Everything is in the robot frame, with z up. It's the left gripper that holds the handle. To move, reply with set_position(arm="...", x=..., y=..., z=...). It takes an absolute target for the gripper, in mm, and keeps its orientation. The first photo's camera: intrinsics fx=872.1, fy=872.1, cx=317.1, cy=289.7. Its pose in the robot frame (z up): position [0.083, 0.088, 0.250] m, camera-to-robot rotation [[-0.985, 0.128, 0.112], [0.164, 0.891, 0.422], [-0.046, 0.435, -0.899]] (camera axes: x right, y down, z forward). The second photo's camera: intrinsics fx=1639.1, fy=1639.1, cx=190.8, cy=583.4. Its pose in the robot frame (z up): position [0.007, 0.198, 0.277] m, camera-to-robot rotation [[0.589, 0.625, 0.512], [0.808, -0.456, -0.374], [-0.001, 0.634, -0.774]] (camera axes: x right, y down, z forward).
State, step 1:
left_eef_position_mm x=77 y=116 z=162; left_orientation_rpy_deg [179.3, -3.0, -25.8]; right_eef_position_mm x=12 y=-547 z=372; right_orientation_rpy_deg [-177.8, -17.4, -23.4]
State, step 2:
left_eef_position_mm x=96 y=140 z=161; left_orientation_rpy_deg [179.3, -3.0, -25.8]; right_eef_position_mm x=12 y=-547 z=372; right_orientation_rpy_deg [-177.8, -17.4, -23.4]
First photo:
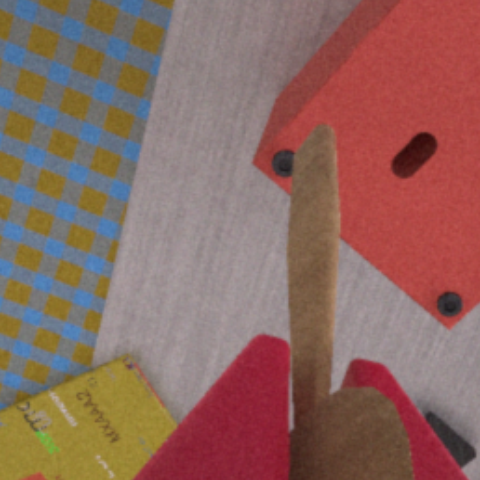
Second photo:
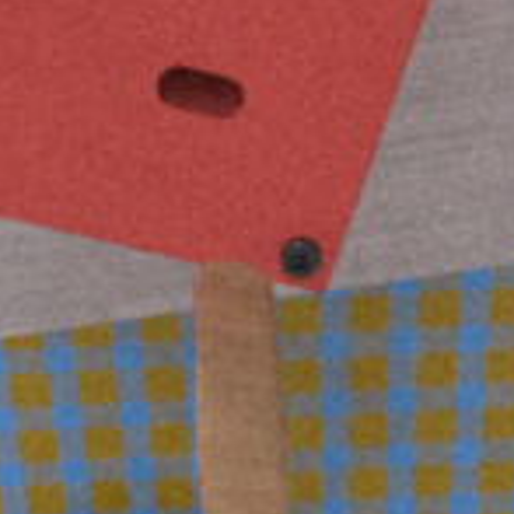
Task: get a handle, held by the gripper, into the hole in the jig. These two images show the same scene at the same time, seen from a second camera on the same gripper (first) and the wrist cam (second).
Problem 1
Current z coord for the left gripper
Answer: 161 mm

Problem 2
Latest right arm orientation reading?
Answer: [-177.8, -17.4, -23.4]

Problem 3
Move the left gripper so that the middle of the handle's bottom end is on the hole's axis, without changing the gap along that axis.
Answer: set_position(arm="left", x=76, y=149, z=161)

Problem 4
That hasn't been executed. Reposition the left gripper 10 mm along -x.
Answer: set_position(arm="left", x=86, y=140, z=161)
